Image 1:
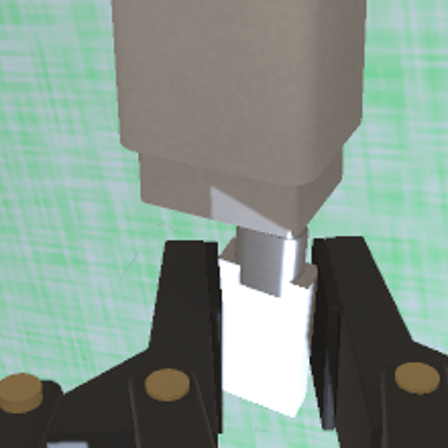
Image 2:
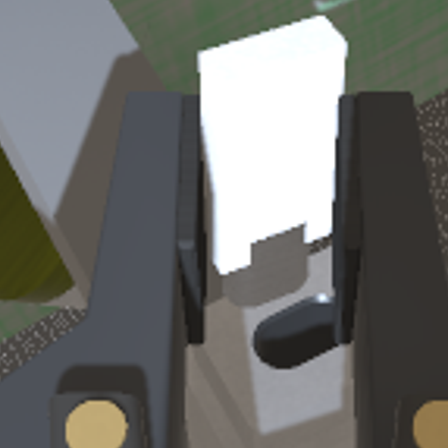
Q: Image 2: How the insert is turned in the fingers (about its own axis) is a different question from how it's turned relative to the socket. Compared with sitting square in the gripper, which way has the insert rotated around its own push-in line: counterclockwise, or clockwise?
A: It has rotated counterclockwise, by 27.5 degrees.
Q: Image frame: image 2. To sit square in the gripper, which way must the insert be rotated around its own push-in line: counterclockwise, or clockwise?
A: It must be rotated clockwise, by 27.5 degrees.
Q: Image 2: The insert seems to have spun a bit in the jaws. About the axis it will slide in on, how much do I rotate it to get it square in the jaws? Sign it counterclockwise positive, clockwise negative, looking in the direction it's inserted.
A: -27.5°
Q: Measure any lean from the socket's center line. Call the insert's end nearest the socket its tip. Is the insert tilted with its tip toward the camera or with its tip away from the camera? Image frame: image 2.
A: It's tilted 9.3° with its tip toward the camera.
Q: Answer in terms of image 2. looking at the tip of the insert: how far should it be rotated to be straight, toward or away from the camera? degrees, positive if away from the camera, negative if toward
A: +9.3°
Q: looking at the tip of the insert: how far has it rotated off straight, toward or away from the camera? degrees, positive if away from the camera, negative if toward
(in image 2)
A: -9.3°
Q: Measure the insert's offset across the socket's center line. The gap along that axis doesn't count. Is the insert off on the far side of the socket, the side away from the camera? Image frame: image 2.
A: Yes
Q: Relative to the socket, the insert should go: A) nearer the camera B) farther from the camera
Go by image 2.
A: A
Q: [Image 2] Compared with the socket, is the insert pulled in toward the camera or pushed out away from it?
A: Pushed out
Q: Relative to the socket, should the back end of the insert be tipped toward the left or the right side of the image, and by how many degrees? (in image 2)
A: Toward the left side, 2.6 degrees
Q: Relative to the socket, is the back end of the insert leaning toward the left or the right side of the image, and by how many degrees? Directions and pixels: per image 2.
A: Toward the right side, 2.6 degrees
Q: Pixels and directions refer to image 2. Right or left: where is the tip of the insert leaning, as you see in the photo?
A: left
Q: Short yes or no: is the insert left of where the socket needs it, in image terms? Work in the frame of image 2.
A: Yes
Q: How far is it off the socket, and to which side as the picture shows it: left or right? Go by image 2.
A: 4 mm to the left
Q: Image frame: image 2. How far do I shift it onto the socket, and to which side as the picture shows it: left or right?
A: 4 mm to the right
